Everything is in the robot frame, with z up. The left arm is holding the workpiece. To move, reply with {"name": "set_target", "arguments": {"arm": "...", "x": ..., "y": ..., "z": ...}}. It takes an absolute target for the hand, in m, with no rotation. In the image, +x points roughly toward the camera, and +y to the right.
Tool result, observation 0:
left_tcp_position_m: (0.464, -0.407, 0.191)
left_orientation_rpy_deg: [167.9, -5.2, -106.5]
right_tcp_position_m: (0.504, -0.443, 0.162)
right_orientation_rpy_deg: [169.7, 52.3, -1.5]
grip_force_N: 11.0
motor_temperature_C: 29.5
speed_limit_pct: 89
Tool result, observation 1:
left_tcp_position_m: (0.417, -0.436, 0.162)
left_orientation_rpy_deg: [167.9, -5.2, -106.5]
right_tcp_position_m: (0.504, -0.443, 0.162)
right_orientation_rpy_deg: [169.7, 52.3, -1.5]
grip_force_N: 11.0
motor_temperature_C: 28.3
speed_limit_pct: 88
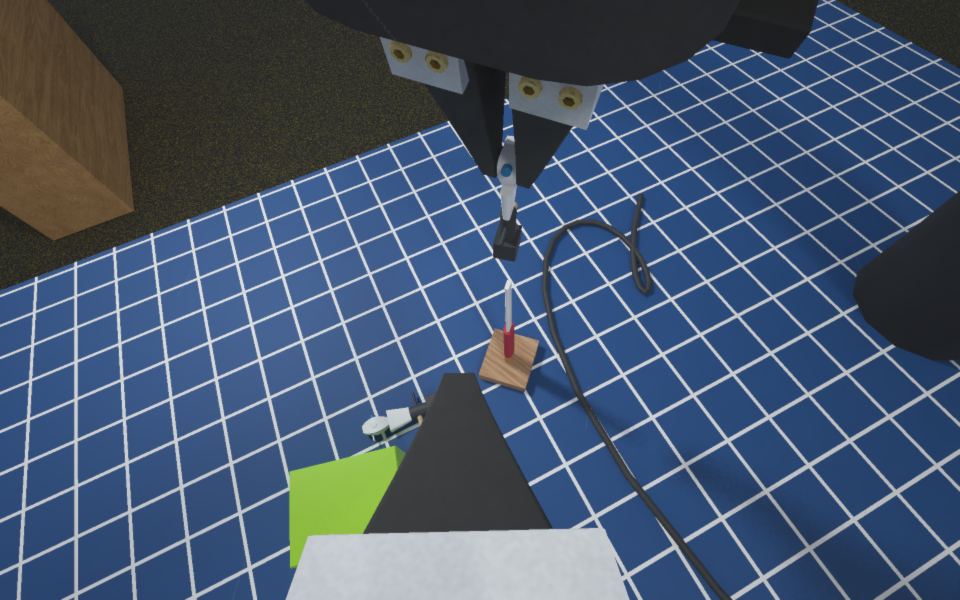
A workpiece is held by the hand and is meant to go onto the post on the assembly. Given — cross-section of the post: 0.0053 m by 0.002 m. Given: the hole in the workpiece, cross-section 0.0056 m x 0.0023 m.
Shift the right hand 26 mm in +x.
{"name": "set_target", "arguments": {"arm": "right", "x": 0.530, "y": -0.443, "z": 0.162}}
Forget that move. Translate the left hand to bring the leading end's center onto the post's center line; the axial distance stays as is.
{"name": "set_target", "arguments": {"arm": "left", "x": 0.417, "y": -0.436, "z": 0.162}}
